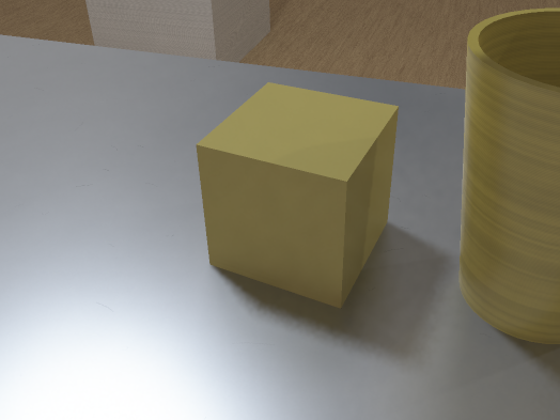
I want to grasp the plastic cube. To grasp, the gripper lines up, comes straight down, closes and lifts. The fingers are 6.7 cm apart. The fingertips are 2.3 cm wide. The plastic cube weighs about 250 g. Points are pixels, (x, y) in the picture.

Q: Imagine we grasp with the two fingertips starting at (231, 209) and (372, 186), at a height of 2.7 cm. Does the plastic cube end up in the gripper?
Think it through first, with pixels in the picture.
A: Way in: a finger hits the plastic cube at (375, 102).
Answer: No
